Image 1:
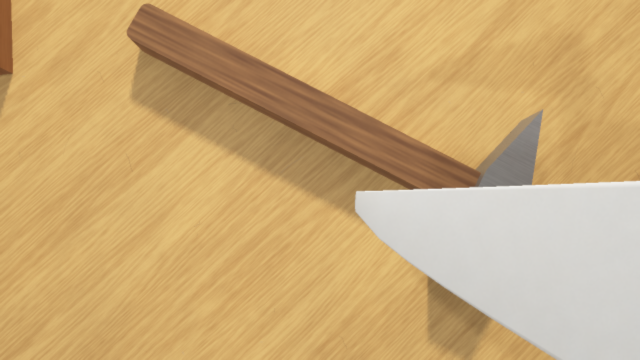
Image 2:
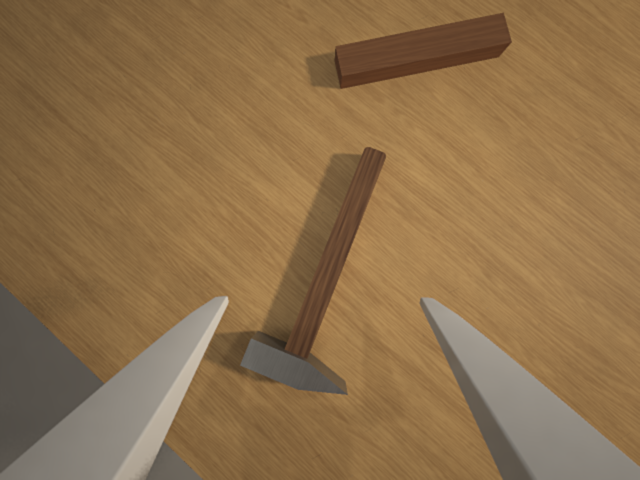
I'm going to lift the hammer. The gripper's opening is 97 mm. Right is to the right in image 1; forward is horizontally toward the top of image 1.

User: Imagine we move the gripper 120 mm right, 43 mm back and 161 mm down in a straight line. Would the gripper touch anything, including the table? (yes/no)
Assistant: yes
